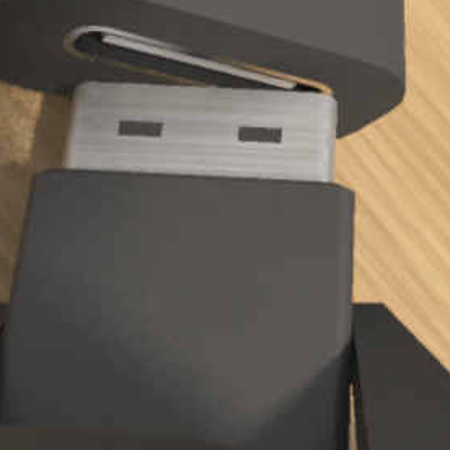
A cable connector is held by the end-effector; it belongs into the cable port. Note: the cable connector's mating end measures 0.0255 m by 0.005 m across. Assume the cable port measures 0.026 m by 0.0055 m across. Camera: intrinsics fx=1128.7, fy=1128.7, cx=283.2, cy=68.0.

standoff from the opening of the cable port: 2.5 mm
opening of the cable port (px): [202, 70]

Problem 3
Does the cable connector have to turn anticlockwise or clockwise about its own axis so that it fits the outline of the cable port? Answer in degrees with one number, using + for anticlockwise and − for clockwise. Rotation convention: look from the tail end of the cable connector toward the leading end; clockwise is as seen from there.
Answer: -29

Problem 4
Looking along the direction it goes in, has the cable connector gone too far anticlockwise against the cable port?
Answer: Yes

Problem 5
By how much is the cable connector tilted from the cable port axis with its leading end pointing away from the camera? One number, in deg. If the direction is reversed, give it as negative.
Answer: 5

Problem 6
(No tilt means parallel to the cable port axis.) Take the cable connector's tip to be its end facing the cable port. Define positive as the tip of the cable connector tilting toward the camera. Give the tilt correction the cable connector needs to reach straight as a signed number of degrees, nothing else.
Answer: 5
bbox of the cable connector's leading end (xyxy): [75, 80, 336, 116]
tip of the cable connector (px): [206, 98]
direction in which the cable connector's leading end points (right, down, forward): [0.05, -0.86, 0.52]

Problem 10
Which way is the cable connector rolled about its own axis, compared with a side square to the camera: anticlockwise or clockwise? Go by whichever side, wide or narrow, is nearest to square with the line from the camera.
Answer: anticlockwise
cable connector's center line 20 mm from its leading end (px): [186, 295]
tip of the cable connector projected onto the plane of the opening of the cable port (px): [207, 74]

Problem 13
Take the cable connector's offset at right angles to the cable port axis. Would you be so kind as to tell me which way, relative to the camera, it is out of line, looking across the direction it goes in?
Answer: Away from the camera

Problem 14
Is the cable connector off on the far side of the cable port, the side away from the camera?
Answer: Yes
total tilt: 6°
